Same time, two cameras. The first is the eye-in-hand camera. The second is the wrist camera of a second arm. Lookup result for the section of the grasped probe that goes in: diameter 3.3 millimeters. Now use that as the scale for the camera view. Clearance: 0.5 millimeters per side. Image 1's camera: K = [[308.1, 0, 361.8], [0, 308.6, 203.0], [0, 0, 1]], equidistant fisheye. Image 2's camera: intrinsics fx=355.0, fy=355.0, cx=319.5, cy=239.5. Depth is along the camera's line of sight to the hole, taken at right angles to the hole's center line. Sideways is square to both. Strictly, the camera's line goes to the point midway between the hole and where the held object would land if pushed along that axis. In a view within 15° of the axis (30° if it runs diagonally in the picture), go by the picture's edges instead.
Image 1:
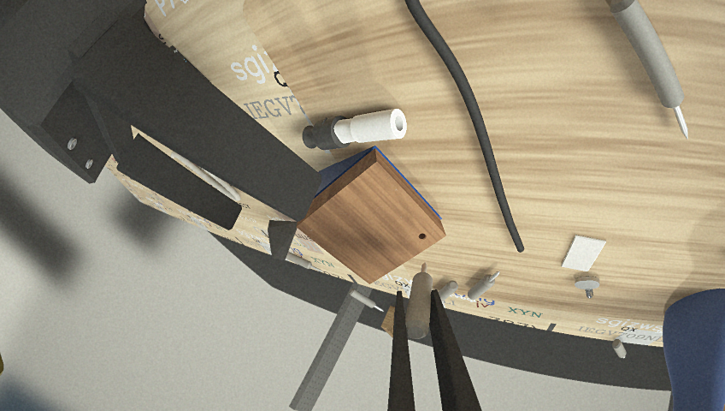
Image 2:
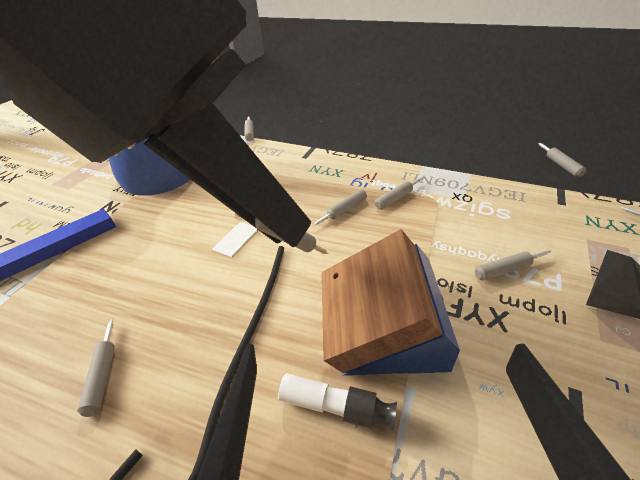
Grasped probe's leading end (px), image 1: (424, 262)
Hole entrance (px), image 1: (422, 236)
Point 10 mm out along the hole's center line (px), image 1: (425, 247)
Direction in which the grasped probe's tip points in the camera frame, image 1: [0.24, -0.29, 0.93]
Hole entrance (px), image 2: (335, 275)
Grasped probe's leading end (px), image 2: (328, 253)
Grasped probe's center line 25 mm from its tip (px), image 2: (305, 241)
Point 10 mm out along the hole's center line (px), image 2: (326, 267)
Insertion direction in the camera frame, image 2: [0.62, 0.58, 0.54]
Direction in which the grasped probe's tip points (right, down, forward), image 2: [0.56, 0.31, 0.77]
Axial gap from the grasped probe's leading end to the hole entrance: 14 mm
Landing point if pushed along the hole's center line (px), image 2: (341, 265)
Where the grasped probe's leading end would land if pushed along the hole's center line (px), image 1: (421, 246)

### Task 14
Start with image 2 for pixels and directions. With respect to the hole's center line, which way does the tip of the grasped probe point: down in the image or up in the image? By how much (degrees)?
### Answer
Up, 10°

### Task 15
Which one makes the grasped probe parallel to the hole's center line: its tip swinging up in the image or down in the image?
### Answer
Down

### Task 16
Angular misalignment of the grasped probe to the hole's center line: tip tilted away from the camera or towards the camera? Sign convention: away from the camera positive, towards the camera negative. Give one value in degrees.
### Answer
18

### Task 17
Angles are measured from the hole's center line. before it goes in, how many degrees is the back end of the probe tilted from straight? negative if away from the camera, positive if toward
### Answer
+18°
